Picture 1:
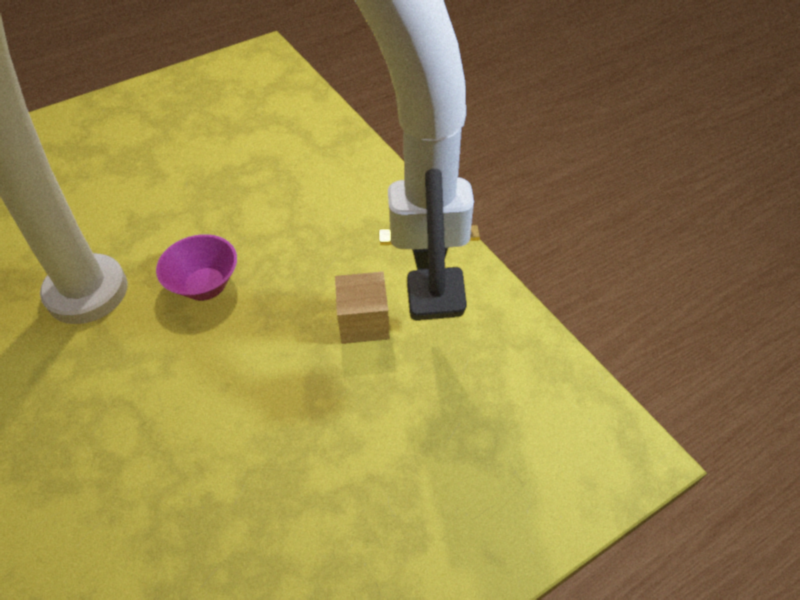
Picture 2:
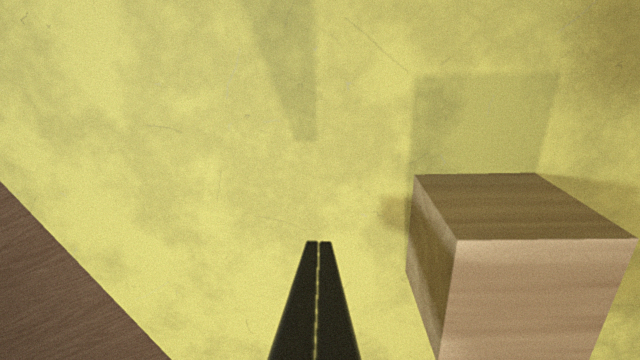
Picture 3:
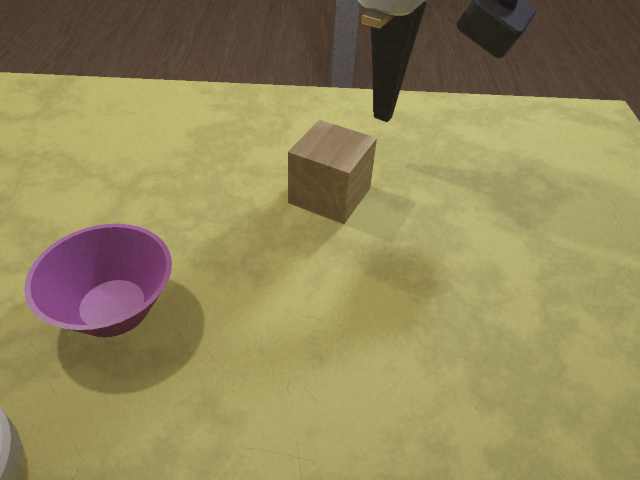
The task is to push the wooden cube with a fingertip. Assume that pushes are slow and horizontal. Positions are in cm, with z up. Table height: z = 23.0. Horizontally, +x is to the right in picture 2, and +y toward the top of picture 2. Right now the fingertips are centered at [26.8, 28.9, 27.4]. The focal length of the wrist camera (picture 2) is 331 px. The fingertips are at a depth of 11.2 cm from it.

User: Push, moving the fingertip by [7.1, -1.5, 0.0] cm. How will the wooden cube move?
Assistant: It slides along with almost no turn.
